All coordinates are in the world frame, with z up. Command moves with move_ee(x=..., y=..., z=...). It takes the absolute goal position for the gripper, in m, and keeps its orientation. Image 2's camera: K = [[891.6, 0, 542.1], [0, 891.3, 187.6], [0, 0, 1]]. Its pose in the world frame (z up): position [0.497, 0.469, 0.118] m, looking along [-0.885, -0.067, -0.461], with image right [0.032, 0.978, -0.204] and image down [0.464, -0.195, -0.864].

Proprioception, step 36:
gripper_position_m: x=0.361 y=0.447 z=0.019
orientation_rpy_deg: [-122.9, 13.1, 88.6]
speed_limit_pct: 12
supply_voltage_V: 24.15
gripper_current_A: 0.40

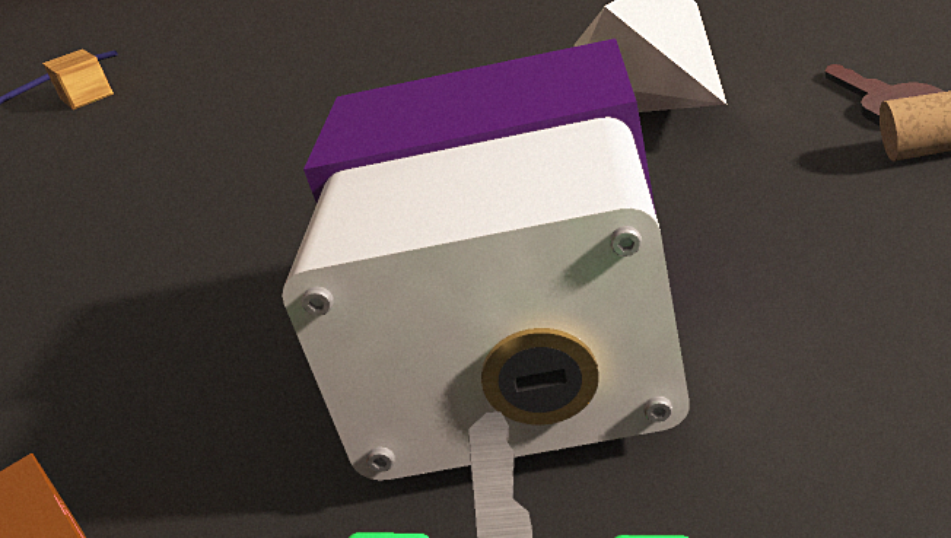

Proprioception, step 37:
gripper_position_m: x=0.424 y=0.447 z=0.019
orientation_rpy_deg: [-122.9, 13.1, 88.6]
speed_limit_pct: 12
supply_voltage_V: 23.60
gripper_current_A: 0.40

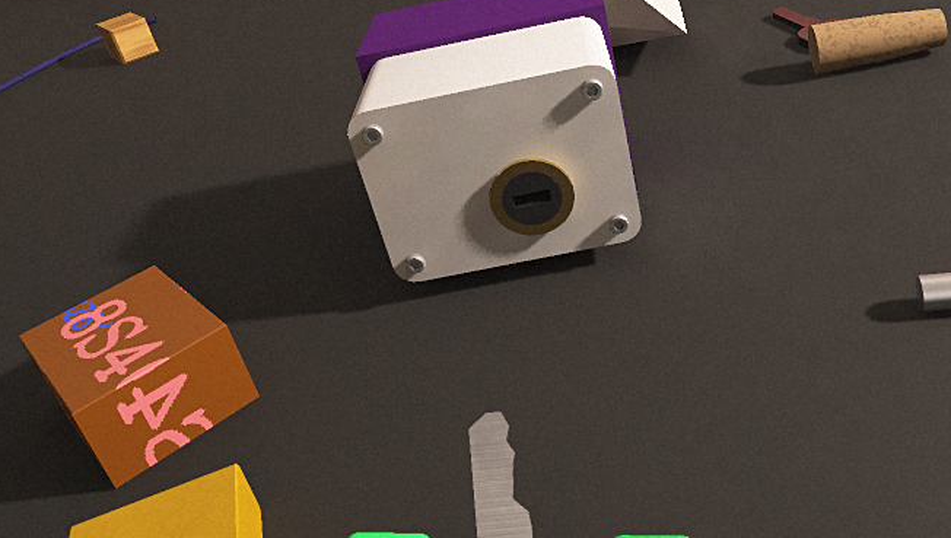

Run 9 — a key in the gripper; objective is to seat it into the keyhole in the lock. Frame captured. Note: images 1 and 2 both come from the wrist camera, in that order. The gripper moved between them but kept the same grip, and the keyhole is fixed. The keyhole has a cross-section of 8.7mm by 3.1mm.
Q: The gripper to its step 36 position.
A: move_ee(x=0.361, y=0.447, z=0.019)
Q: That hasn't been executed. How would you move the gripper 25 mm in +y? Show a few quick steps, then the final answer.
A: Now at x=0.424 y=0.447 z=0.019
Move by x=0.000 y=0.025 z=0.000
x: 0.424 + 0.000 = 0.424
y: 0.447 + 0.025 = 0.472
z: 0.019 + 0.000 = 0.019
Final answer: move_ee(x=0.424, y=0.472, z=0.019)
